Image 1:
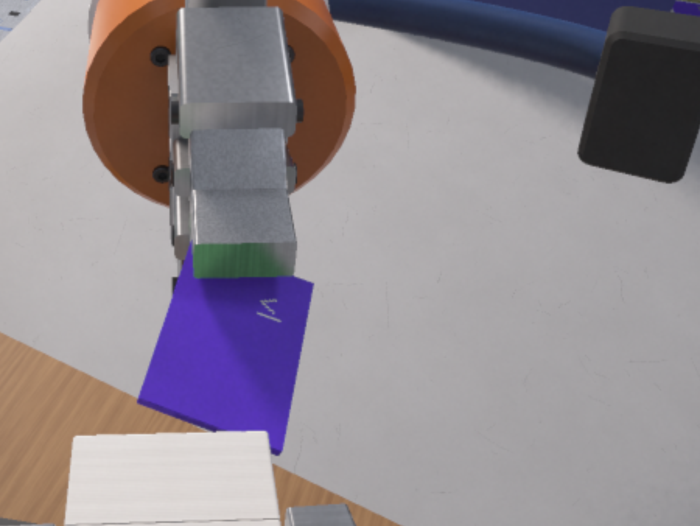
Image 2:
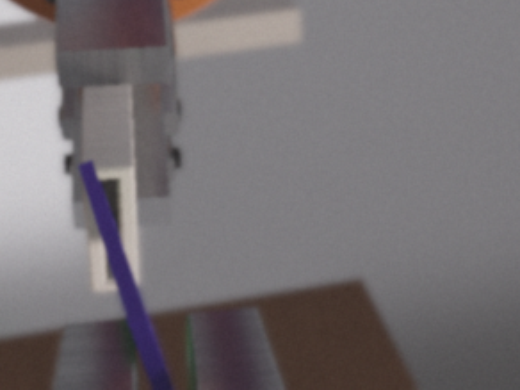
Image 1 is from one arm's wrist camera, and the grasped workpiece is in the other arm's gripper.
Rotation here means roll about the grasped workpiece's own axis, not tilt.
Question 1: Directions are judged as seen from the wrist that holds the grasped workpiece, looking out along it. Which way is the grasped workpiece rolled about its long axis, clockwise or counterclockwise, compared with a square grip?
counterclockwise
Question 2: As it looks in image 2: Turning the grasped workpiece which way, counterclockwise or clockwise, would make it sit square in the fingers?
clockwise
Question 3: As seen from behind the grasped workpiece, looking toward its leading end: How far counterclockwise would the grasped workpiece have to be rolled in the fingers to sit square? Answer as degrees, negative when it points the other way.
-14
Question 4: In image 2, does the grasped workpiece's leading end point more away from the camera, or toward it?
away
